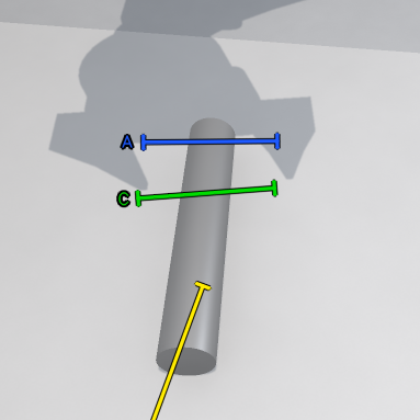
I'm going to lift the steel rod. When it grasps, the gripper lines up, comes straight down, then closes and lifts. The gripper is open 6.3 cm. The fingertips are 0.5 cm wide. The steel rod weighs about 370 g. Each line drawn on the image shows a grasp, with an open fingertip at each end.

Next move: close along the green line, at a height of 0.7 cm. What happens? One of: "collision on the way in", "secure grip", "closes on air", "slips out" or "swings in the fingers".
secure grip
